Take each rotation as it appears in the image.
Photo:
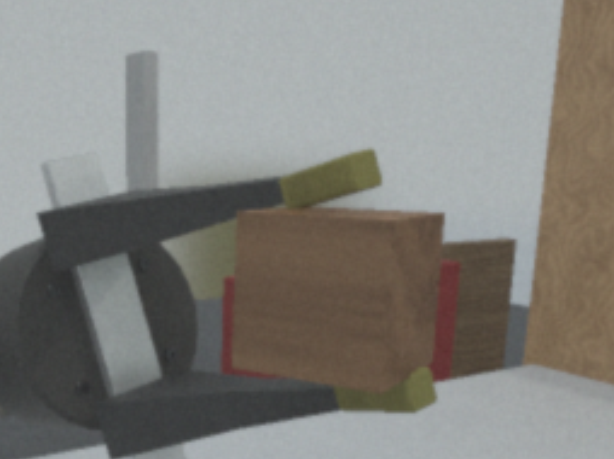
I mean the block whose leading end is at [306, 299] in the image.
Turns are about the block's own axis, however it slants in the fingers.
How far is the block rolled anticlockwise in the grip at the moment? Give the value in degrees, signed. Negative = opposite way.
-17
